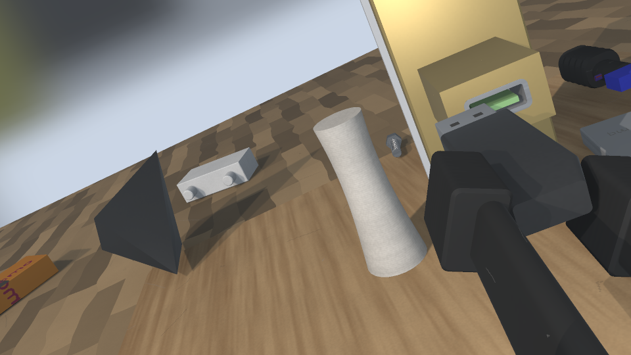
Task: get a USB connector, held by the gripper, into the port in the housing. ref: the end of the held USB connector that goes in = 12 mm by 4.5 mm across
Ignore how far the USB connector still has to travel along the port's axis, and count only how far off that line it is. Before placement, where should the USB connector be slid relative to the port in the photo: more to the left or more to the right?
It should be slid more to the right.
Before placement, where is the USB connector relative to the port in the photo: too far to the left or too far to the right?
It's too far to the left.
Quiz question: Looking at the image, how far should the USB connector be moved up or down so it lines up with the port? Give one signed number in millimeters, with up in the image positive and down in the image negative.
+4.1 mm
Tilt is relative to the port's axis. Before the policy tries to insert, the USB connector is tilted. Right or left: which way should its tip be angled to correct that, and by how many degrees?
Right, 2 degrees
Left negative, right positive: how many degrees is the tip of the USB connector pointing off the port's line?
-2°
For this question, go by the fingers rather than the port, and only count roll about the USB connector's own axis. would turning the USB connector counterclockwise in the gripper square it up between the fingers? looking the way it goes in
no
